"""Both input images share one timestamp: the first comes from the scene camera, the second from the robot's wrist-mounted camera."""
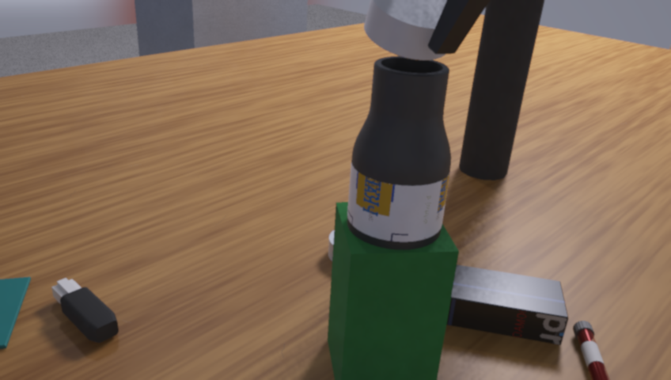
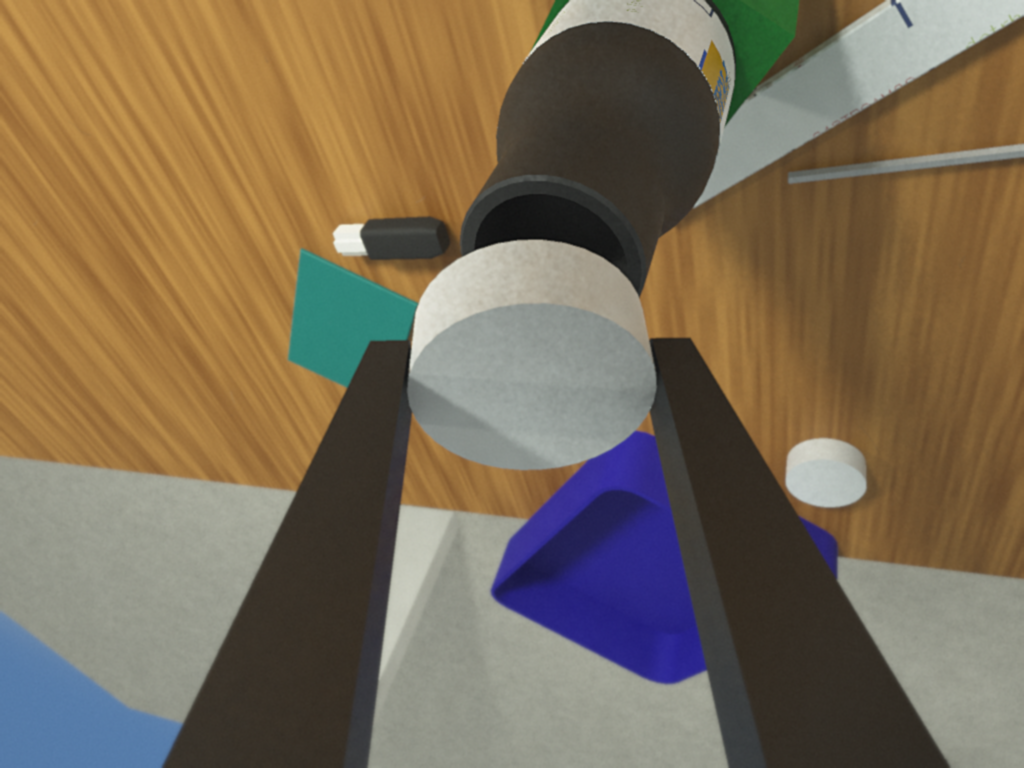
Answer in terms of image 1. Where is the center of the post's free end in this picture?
(411, 64)
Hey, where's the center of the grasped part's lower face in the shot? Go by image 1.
(406, 36)
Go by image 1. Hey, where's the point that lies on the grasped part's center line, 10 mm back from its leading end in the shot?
(414, 12)
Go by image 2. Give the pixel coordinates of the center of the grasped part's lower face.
(528, 332)
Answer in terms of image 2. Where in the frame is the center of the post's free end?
(549, 264)
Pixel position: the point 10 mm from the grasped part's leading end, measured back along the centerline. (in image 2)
(531, 381)
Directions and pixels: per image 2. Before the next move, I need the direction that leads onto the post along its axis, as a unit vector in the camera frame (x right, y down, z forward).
[0.30, -0.69, 0.66]
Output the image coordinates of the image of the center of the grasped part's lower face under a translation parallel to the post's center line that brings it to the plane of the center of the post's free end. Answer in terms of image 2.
(549, 286)
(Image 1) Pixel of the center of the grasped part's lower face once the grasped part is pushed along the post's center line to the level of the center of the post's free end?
(403, 65)
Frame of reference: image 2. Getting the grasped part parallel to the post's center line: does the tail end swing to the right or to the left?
Left
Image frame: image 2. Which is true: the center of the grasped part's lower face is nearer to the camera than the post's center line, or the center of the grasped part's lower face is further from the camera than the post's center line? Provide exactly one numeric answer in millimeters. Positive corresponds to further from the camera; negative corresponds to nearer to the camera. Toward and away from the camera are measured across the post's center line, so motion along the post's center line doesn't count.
+4.0
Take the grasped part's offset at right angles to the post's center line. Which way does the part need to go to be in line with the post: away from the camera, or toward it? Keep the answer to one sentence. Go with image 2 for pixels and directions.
It needs to go toward the camera.
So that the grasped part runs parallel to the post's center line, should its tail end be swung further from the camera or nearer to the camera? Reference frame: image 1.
Further
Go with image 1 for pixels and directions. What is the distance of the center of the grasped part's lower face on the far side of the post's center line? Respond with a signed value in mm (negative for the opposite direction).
-2.9
